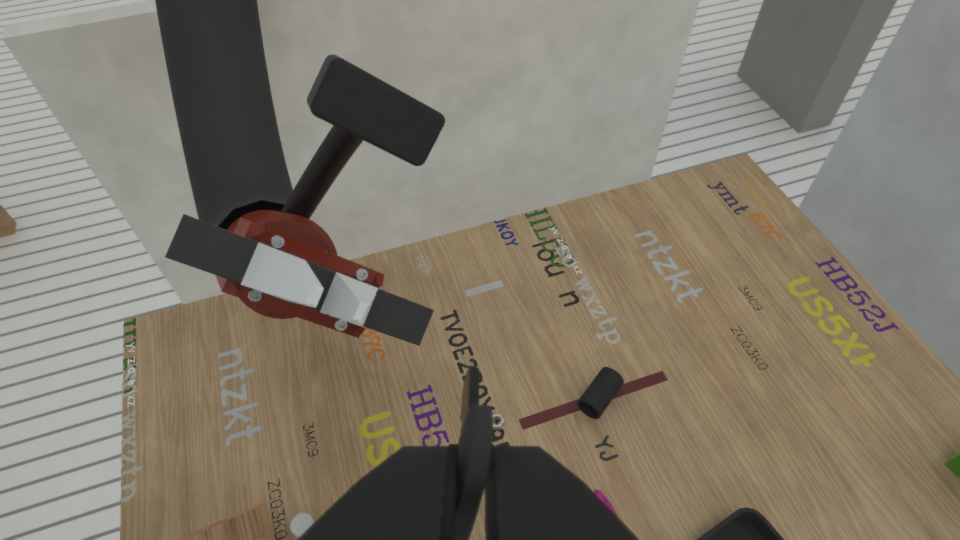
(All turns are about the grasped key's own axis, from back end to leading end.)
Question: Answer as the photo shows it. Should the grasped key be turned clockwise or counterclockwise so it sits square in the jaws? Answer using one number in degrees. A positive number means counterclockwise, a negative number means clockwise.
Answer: 14.9
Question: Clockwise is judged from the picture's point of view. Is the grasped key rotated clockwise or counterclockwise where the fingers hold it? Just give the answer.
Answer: Clockwise
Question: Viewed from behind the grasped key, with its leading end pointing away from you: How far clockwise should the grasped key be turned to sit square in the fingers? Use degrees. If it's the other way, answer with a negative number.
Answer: -14.9
